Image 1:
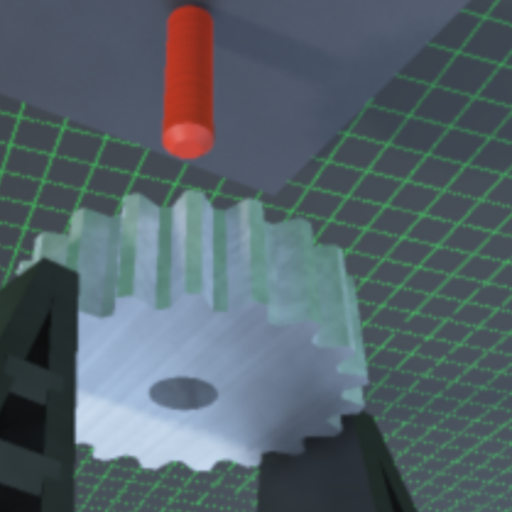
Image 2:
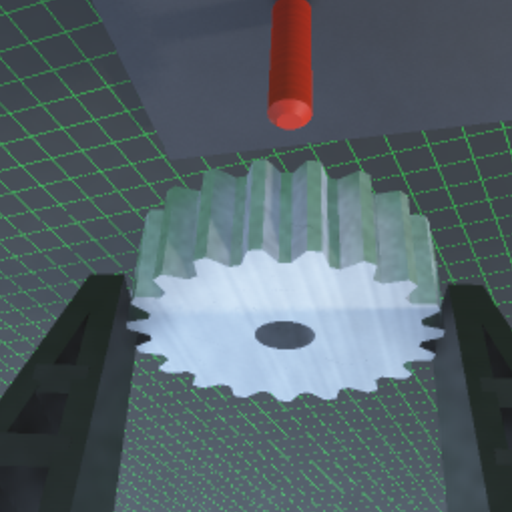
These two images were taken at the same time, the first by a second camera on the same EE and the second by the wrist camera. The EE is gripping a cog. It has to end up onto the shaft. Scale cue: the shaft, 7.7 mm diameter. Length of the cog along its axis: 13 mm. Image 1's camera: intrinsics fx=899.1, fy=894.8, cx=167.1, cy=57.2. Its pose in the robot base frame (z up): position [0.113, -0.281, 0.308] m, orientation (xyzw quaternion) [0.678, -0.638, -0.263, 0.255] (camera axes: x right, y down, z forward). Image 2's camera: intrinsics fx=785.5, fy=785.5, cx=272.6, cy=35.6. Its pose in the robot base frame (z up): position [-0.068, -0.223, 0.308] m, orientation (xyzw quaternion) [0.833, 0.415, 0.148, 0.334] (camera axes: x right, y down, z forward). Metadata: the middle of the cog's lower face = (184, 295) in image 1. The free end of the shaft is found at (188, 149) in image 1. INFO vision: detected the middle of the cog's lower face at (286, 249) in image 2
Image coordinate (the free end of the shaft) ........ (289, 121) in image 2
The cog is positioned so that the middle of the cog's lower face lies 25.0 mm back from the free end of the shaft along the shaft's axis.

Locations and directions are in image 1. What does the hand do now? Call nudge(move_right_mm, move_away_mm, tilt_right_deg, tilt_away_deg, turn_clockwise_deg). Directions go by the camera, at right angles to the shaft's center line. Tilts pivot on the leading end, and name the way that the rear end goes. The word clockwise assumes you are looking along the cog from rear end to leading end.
nudge(0.0, -0.1, 0, 0, 0)
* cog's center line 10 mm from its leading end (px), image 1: (183, 368)
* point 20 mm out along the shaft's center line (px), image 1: (185, 262)
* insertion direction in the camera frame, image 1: [0.03, -0.68, 0.73]
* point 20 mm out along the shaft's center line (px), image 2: (287, 221)
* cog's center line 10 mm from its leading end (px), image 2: (285, 312)
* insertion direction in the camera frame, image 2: [0.03, -0.68, 0.73]
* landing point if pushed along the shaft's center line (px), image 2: (289, 121)
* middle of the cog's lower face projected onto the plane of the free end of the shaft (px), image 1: (187, 149)
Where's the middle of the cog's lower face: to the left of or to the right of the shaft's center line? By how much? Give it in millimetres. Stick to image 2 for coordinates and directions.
0.0 mm
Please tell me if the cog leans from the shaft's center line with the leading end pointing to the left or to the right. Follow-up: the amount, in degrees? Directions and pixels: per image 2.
0°
